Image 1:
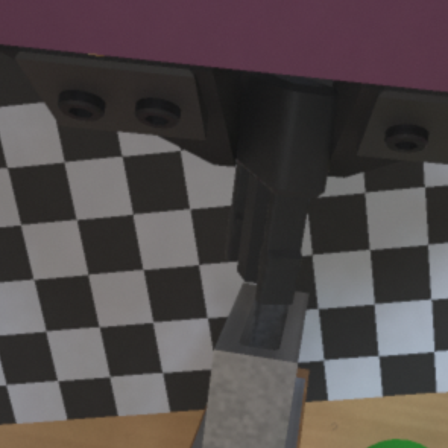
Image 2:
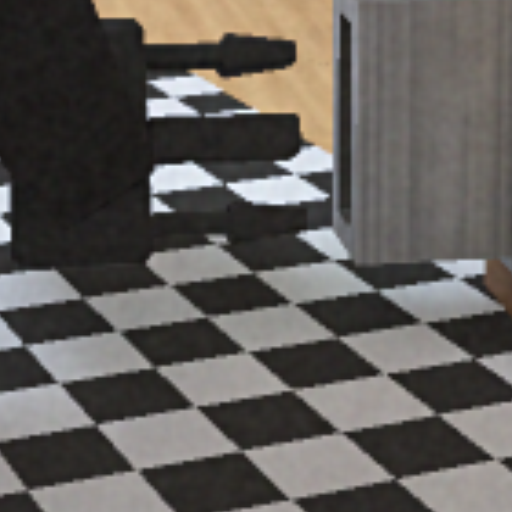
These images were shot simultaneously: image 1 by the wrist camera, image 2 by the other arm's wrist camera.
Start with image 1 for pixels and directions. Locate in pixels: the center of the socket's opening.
x=267, y=318
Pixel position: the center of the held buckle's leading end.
x=256, y=278
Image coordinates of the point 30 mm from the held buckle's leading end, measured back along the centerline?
x=281, y=100
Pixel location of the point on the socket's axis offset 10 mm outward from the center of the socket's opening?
x=275, y=263
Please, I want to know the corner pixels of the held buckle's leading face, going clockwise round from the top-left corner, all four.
x=223, y=256, x=254, y=257, x=293, y=304, x=258, y=304
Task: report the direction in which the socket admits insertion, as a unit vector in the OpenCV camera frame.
[-0.15, 0.94, 0.32]
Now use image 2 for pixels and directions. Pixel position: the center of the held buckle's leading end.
x=297, y=136
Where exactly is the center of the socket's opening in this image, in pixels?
x=344, y=119
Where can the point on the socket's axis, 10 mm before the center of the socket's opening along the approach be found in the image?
x=262, y=123
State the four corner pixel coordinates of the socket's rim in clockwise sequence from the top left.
x=339, y=11, x=351, y=23, x=350, y=229, x=338, y=212
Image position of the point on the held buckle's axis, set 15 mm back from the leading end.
x=170, y=140
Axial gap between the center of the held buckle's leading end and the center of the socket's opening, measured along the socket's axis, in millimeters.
6.4 mm
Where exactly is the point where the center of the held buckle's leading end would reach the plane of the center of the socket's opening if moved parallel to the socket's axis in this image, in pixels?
x=350, y=134
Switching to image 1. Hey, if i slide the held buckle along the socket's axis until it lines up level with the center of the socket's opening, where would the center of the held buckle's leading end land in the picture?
x=251, y=313
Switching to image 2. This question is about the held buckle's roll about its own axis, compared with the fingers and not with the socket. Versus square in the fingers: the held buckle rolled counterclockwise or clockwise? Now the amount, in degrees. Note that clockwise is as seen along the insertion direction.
counterclockwise, 19°
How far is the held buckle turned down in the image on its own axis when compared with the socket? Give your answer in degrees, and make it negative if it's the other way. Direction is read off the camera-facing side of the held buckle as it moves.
-24
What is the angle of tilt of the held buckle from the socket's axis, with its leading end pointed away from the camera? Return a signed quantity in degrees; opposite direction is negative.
0
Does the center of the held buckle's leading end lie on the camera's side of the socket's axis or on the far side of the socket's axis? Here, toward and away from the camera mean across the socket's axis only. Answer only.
camera's side
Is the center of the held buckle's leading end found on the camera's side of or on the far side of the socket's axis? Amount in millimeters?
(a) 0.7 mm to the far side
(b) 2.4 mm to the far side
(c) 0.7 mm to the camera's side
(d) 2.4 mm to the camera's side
d
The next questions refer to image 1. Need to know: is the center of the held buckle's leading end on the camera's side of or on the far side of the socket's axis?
far side
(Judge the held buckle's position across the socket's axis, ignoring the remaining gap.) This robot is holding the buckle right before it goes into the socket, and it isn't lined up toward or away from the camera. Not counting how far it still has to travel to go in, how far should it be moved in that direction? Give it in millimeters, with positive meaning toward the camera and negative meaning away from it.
+1.2 mm
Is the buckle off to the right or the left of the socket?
It's off to the left.
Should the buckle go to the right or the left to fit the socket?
It should go to the right.
